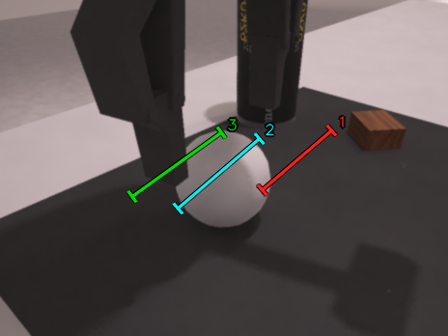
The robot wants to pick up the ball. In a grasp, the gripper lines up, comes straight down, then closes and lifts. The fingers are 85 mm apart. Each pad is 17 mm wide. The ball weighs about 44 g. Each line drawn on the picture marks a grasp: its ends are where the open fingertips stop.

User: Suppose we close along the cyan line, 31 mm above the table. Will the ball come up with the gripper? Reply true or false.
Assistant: true
